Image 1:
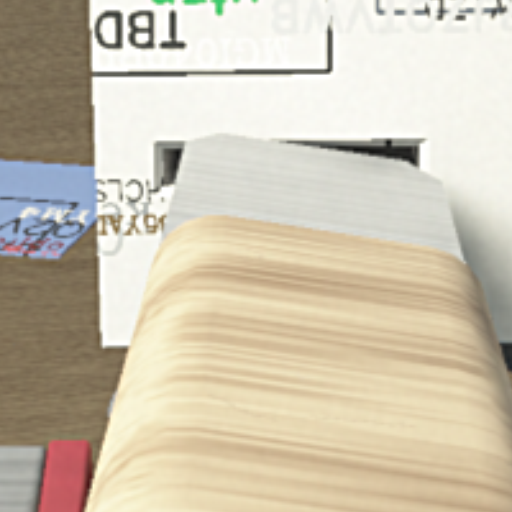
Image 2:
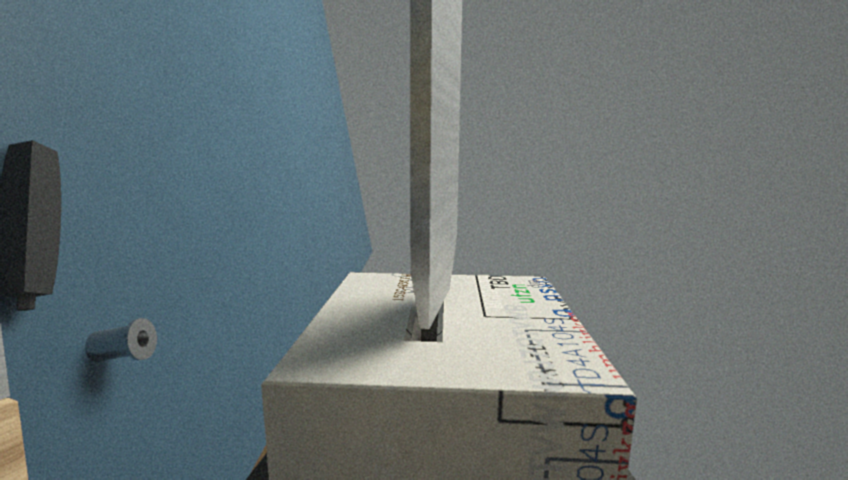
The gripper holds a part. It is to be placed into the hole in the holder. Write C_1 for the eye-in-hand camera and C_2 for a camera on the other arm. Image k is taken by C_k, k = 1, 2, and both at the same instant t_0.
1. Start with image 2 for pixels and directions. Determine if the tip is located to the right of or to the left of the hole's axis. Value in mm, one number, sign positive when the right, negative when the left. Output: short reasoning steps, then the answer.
Tip at [436, 306], hole at [427, 306]
Gap along the axis ≈ 0.7 mm
Pushed straight in, it lands at [436, 311]
Its miss has a component of 9.0 px to the right
Scale that way ≈ 6.88 px/mm
Offset = 9.0 / 6.88 = 1.3 mm
=> 1.3

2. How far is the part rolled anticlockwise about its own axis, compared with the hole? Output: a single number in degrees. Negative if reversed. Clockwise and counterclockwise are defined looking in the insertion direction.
-10

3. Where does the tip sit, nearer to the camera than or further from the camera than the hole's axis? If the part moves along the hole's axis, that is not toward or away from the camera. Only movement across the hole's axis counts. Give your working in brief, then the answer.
Image 2: tip at [436, 306], hole at [427, 306]
Image 1: tip at [311, 153], hole at [291, 167]
Let g be the gap along the axis, d the offset away from image 2's camera, and s the offset to the right in image 2
s ≈ 1.3 mm
In image 2 it looks 0.0 mm out along the axis: 0.93 g + 0.37 d = 0.0
In image 1 it looks 1.6 mm across the axis (right is positive): -1.0 d - 0.08 s = 1.6
Solving: g = 0.7 mm, d = -1.7 mm
=> nearer
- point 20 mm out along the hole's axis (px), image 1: [289, 227]
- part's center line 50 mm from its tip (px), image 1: [313, 331]
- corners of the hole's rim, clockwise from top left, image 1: [162, 150], [420, 147], [420, 185], [163, 188]
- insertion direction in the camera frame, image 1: [0.00, -0.21, 0.98]
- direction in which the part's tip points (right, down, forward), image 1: [0.00, -0.21, 0.98]
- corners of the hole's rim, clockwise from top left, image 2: [421, 283], [440, 283], [436, 339], [410, 338]
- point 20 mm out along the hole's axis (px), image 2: [428, 169]
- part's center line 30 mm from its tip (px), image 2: [439, 84]
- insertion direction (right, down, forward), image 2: [-0.01, 0.98, 0.21]
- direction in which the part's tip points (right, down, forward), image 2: [-0.01, 0.98, 0.21]
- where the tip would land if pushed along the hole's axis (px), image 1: [311, 151]
